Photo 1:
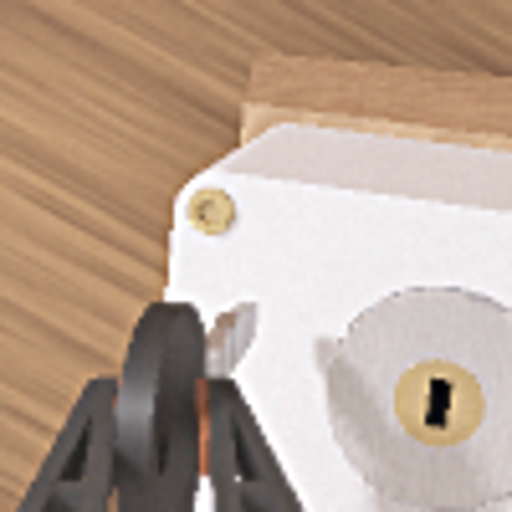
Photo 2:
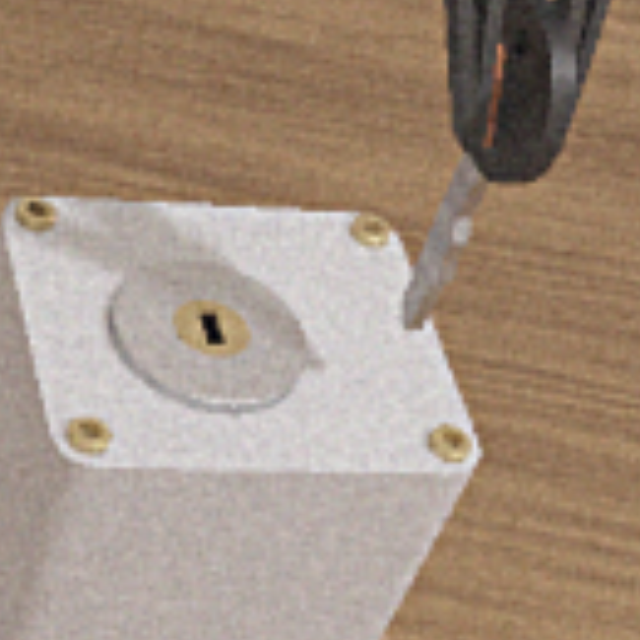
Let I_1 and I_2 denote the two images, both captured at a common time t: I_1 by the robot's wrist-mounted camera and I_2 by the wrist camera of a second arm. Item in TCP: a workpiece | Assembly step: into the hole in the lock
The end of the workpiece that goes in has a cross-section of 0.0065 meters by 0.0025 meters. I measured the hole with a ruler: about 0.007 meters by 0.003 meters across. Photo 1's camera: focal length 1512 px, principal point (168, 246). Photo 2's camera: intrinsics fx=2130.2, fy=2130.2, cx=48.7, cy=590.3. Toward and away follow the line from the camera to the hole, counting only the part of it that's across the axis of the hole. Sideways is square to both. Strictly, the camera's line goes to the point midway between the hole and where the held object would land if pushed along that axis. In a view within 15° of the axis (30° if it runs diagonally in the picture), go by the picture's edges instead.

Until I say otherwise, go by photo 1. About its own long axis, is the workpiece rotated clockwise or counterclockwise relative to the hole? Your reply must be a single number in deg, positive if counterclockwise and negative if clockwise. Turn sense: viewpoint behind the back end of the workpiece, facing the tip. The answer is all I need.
+5
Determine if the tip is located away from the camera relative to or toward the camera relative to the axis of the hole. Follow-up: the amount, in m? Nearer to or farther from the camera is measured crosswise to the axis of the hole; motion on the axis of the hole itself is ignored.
0.003 m toward
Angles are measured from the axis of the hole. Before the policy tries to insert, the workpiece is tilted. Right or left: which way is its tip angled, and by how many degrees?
Left, 2 degrees
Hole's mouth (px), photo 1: (438, 403)
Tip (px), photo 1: (249, 309)
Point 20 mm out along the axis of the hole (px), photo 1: (420, 453)
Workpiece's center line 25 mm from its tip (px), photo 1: (206, 368)
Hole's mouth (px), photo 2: (211, 328)
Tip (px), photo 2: (411, 326)
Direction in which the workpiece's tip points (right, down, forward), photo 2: [-0.18, 0.63, 0.76]
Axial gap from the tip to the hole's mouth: 0.015 m
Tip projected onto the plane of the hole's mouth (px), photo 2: (378, 395)
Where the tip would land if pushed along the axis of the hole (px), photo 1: (274, 281)
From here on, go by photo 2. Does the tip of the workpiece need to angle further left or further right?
Further left
